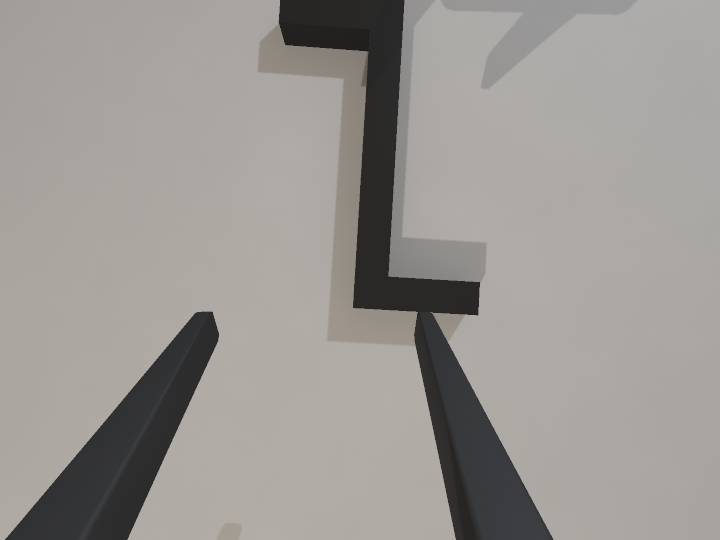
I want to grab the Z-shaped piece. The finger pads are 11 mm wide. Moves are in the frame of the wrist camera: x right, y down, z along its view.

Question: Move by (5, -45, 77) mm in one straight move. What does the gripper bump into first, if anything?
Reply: Nothing
